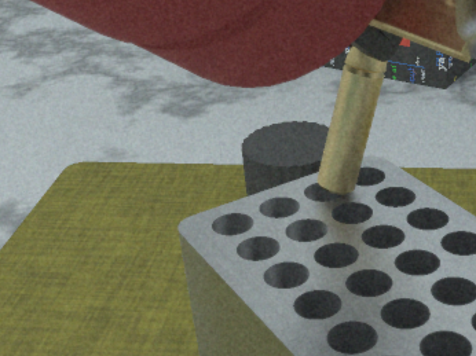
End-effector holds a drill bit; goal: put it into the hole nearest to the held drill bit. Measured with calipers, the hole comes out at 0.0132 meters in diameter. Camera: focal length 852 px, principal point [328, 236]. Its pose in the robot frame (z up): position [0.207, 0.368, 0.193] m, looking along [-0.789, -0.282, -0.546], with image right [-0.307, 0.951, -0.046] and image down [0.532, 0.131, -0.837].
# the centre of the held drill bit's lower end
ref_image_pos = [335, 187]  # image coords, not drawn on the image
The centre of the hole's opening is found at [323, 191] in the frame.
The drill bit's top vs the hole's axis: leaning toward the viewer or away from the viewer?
away
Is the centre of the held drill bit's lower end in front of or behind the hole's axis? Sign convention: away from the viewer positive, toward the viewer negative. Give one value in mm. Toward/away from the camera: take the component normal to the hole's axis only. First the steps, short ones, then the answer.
Bottom at [335, 187], hole at [323, 191]
Gap along the axis ≈ 2.1 mm
Pushed straight in, it lands at [335, 192]
Its miss has a component of 2.0 px toward the viewer
Scale that way ≈ 1.52 px/mm
Offset = 2.0 / 1.52 = 1.3 mm
Answer: -1.3
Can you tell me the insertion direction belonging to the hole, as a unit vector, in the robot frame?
[0.00, 0.00, -1.00]
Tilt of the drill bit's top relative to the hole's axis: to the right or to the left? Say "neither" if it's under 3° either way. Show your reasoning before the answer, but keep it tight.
Bottom at [335, 187]
30 mm back along its center line: [356, 101]
If it were straight, that would be at [331, 103]
The difference has a component of 25.5 px to the right
At about 3.22 px/mm, that's 25.5 / 3.22 = 7.9 mm
Its top leans asin(7.9 / 30) = 15° that way, so its bottom points to the left
Answer: right
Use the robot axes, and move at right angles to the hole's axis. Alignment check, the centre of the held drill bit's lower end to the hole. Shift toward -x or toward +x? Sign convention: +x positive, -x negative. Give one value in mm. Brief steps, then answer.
Move to the right ≈ -3.8 mm, along [-0.33, 0.94, 0.00]
Move away from the viewer ≈ 1.3 mm, along [-0.94, -0.33, 0.00]
x: -3.8 × -0.33 + 1.3 × -0.94 = 0.0 mm
Answer: 0.0
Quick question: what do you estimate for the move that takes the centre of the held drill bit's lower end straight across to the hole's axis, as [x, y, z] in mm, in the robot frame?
[0.0, -4.0, 0.0]
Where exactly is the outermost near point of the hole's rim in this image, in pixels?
[324, 201]
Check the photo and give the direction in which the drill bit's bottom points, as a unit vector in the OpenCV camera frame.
[-0.22, 0.86, 0.46]
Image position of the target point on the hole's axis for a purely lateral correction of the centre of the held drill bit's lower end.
[323, 185]
